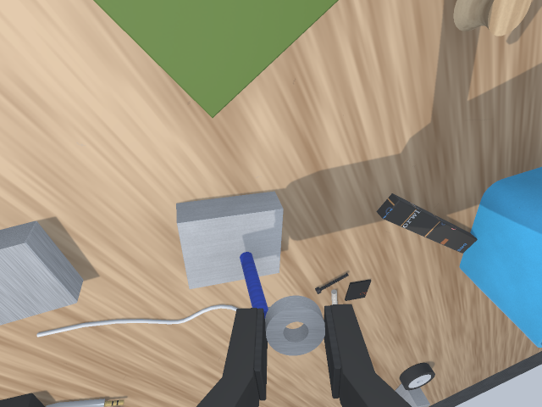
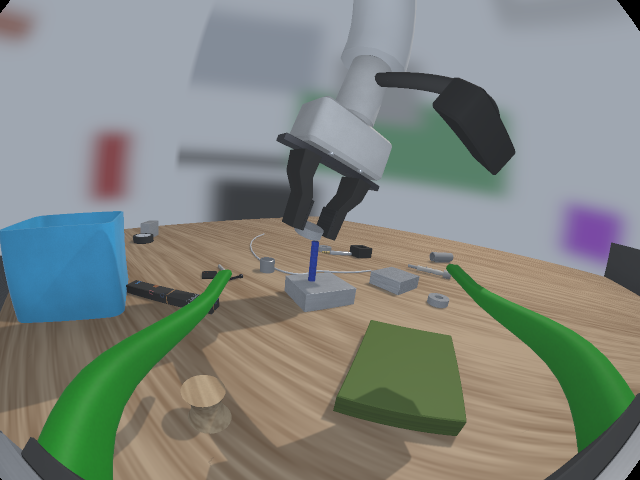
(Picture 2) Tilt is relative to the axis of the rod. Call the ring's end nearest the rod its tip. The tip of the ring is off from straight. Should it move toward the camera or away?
toward
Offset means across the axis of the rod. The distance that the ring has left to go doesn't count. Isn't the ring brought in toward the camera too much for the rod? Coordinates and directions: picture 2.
Yes
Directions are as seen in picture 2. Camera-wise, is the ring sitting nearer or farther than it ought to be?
nearer
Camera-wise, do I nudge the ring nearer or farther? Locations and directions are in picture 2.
farther
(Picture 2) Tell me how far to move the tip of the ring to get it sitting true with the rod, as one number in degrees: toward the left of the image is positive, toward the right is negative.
-17°
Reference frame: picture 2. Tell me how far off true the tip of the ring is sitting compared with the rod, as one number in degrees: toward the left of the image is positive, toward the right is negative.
17°
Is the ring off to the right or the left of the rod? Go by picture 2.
It's off to the left.
